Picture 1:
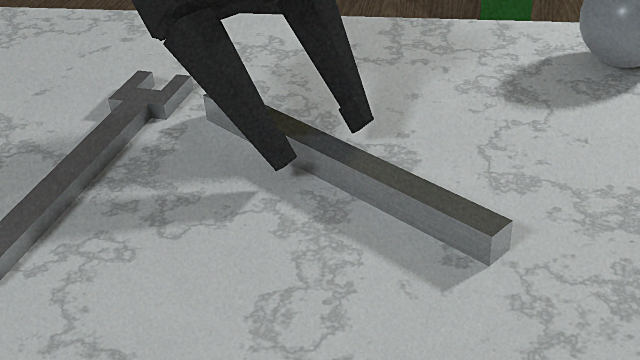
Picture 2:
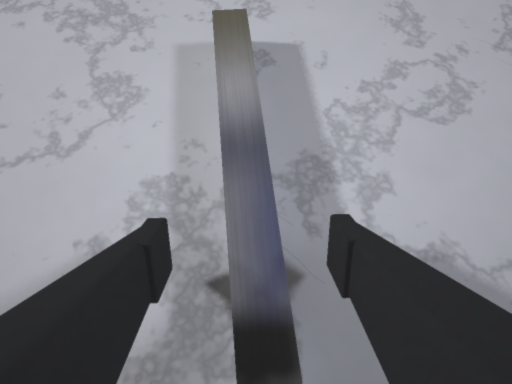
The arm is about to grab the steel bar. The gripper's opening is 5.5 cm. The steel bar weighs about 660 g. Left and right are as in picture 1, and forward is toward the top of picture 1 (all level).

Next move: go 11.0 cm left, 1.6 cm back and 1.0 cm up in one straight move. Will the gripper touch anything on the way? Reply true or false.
true
